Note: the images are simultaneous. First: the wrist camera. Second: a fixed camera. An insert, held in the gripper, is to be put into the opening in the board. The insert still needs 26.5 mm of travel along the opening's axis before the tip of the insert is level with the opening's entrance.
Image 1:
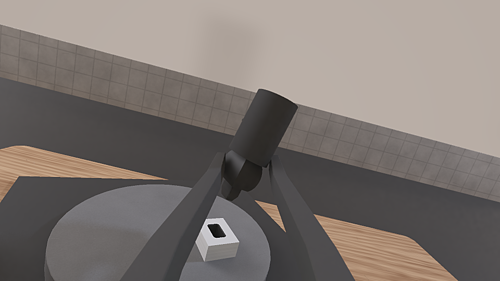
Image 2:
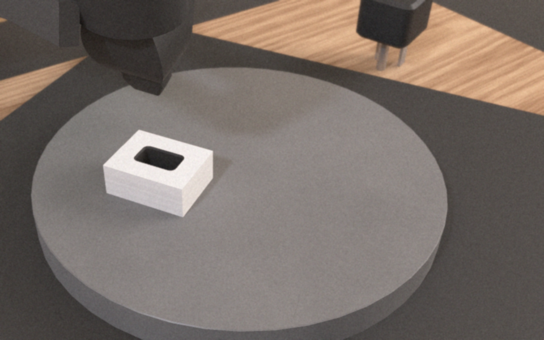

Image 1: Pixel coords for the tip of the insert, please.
(226, 197)
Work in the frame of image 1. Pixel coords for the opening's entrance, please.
(216, 230)
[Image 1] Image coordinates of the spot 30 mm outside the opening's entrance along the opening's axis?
(226, 191)
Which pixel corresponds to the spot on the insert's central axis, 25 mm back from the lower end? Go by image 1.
(243, 163)
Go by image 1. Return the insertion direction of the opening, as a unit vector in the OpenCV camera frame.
[-0.25, 0.94, 0.21]
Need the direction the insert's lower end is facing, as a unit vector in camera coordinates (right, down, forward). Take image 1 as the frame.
[-0.46, 0.89, 0.05]
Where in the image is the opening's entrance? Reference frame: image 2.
(159, 158)
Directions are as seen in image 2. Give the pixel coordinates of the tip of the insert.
(149, 86)
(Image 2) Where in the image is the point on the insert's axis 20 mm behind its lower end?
(137, 35)
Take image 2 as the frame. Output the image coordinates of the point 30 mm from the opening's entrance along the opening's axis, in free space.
(154, 77)
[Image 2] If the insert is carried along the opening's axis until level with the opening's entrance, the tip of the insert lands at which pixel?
(154, 156)
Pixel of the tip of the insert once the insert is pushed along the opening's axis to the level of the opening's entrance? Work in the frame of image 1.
(217, 231)
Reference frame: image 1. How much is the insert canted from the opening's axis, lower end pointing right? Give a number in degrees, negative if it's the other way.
-13
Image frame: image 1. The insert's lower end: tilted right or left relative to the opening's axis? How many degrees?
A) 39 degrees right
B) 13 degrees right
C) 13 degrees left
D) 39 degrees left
C
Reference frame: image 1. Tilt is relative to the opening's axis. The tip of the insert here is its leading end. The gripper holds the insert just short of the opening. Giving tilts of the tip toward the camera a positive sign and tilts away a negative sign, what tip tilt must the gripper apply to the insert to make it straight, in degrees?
-9°
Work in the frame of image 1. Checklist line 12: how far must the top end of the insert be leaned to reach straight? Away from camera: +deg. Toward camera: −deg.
-9°
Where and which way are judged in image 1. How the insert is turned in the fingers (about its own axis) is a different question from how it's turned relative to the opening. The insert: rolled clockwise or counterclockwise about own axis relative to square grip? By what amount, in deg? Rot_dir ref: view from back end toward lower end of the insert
31 degrees counterclockwise
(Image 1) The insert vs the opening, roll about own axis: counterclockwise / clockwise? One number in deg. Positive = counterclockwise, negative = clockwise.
-1
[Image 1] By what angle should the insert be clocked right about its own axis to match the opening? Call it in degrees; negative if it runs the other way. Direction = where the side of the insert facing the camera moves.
1
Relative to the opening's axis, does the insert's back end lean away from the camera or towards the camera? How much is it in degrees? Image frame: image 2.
14 degrees towards
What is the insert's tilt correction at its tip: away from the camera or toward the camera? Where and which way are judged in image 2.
The tip needs 14° toward the camera.
